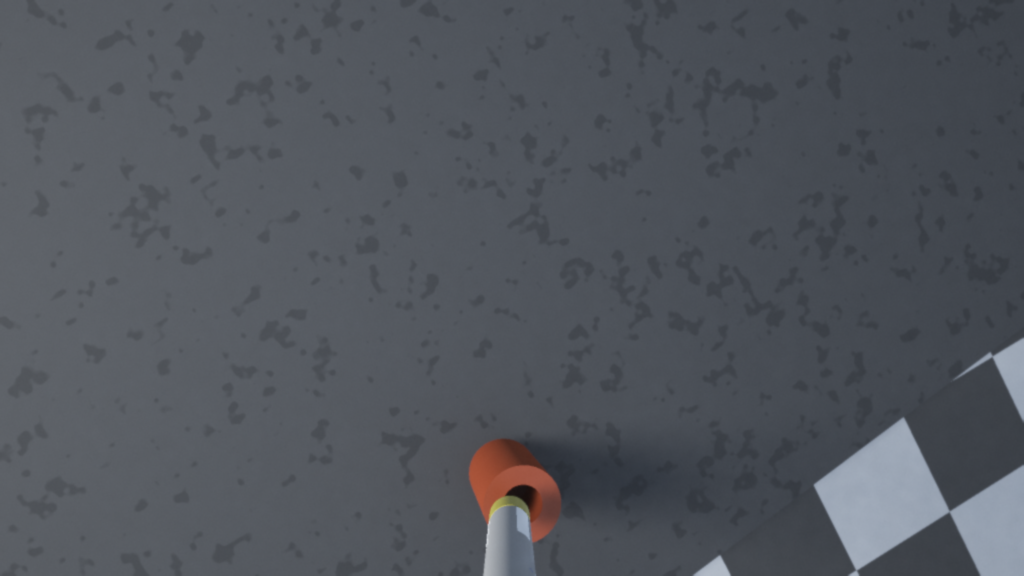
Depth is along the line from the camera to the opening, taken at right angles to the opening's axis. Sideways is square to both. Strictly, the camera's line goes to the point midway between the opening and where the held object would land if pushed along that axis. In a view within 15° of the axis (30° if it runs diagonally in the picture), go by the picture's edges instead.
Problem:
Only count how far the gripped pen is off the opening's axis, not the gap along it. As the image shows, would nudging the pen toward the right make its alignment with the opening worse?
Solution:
No
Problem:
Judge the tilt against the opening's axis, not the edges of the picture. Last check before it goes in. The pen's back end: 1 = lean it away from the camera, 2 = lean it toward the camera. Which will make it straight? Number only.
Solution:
1
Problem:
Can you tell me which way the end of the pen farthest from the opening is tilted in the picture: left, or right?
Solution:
Left
